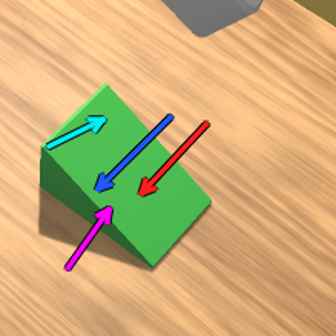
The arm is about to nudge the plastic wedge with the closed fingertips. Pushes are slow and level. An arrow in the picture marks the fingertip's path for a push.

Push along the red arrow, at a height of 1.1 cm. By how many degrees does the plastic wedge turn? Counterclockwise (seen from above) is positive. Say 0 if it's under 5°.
-36
